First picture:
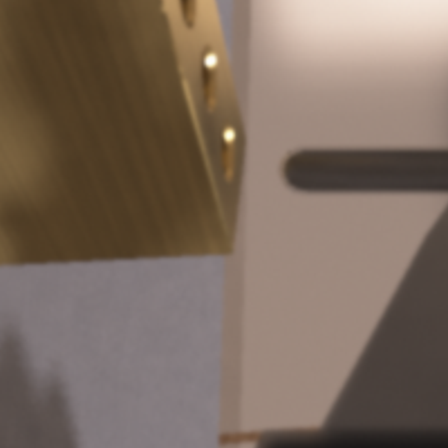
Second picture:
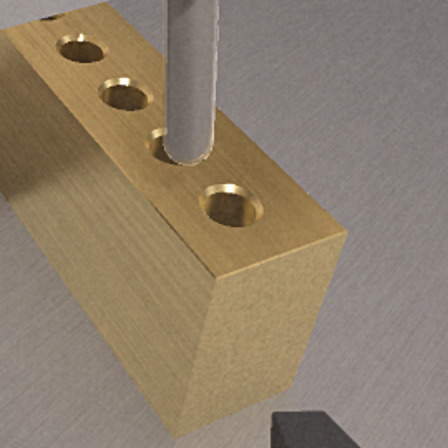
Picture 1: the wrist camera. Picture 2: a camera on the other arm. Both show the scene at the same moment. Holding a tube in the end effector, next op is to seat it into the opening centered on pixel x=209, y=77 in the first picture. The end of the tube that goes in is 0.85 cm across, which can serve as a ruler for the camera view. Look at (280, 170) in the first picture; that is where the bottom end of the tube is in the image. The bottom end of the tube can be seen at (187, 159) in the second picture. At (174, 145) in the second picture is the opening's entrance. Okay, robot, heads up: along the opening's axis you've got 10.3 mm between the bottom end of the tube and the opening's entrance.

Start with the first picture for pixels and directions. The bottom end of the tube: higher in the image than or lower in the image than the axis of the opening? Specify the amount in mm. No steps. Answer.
lower, 16.2 mm
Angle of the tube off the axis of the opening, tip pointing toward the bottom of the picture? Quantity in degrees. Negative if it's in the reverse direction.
-2
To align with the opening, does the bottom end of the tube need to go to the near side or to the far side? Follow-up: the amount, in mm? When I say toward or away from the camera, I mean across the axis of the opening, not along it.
near side, 4.2 mm
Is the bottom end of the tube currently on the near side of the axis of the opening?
no
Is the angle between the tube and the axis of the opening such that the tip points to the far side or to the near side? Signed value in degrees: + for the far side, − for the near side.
8
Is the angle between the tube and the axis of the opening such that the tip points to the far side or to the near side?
far side
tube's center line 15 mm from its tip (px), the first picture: (366, 170)
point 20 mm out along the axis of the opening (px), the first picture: (331, 75)
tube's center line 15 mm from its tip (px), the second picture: (189, 87)
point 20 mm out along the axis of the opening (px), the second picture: (192, 58)
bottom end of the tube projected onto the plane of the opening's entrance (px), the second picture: (178, 204)
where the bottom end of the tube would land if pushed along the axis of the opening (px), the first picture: (219, 172)
